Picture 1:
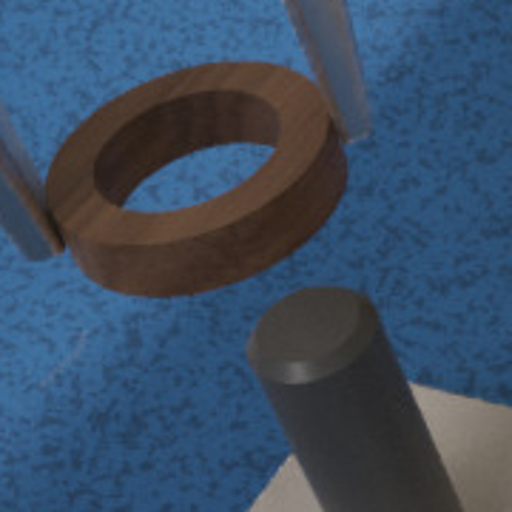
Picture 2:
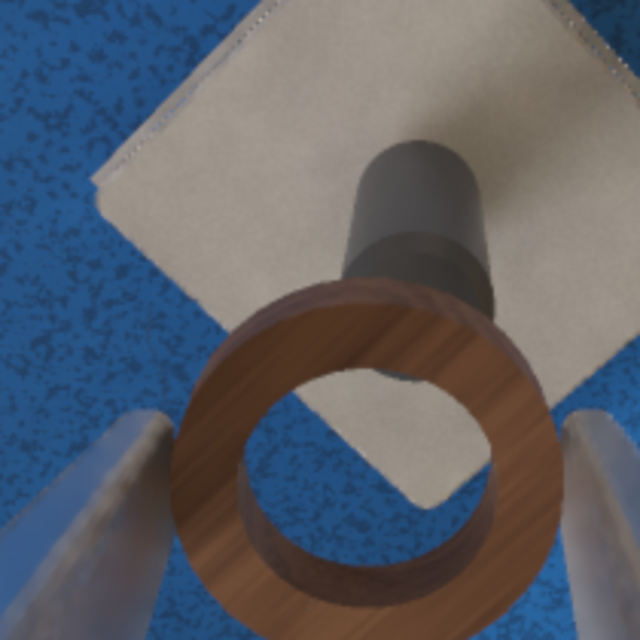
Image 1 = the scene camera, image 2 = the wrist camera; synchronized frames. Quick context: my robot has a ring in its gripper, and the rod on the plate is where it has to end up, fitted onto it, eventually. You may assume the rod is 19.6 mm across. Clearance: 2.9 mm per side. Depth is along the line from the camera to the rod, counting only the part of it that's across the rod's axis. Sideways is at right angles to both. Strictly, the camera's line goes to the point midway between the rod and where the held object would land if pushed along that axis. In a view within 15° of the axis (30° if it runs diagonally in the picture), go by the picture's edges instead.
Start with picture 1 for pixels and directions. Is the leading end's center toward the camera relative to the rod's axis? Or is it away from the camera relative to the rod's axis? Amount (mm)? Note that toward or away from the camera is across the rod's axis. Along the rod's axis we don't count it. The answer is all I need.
toward, 4.7 mm

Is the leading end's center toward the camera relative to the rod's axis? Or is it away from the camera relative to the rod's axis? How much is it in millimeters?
toward, 4.7 mm

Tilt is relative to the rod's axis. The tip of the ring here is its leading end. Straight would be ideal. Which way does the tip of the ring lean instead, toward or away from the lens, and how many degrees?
Toward the lens, 2°
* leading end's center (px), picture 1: (209, 203)
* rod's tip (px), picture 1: (307, 323)
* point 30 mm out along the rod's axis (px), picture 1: (235, 167)
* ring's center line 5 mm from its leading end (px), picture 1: (197, 174)
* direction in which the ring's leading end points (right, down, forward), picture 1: [0.18, 0.72, 0.67]
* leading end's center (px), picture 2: (368, 456)
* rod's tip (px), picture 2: (415, 313)
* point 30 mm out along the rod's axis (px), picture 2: (413, 411)
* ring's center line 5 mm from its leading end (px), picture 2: (368, 475)
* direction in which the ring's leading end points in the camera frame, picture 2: [-0.03, -0.34, 0.94]
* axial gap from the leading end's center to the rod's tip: 29.8 mm
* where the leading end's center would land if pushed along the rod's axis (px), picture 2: (378, 352)
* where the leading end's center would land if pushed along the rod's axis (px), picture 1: (284, 358)

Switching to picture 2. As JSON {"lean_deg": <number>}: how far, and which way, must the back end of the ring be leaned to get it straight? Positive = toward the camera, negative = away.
{"lean_deg": -3}

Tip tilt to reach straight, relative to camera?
3° toward the camera.
